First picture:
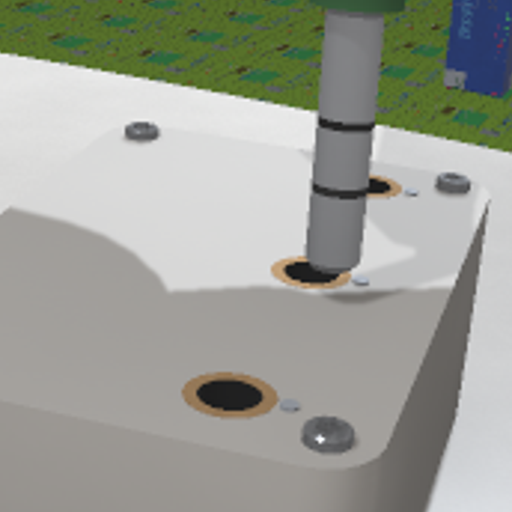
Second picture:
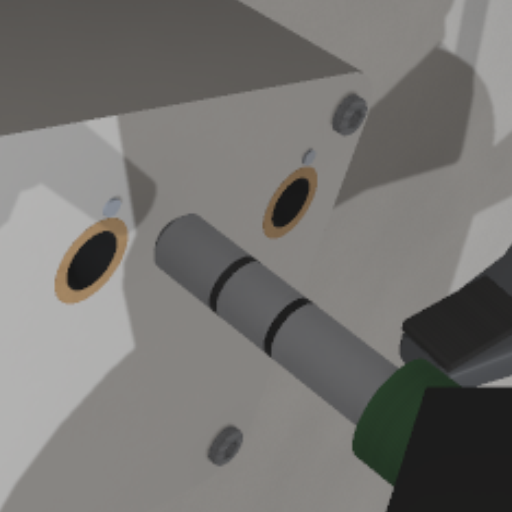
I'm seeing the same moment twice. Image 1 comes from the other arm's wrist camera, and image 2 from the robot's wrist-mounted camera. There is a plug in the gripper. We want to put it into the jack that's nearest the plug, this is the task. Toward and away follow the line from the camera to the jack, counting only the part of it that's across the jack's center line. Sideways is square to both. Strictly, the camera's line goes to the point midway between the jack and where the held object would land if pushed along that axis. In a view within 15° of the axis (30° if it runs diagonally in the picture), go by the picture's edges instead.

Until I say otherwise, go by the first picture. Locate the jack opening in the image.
[311, 272]

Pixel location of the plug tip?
[331, 267]

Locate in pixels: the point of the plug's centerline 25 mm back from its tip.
[352, 50]

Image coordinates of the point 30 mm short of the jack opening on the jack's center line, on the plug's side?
[334, 26]

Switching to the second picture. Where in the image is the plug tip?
[172, 236]

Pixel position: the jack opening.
[91, 260]

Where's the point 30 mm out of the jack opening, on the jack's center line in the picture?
[325, 426]

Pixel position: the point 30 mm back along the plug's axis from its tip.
[392, 408]

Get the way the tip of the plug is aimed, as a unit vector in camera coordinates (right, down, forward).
[-0.76, -0.43, 0.49]

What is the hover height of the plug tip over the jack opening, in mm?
3.8 mm

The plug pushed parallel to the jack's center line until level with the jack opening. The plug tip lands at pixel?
[144, 217]

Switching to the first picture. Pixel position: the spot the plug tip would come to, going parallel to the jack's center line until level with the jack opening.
[328, 297]

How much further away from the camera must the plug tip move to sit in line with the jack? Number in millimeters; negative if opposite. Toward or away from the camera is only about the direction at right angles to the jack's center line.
6.7

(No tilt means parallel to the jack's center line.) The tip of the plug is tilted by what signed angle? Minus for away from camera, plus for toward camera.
+4.5°

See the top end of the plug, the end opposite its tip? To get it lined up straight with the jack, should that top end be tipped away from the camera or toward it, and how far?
Toward the camera, 4.5 degrees.

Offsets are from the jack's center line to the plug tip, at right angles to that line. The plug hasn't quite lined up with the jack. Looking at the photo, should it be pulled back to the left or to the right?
It should be pulled back to the left.

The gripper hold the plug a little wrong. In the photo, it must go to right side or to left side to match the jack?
Left side
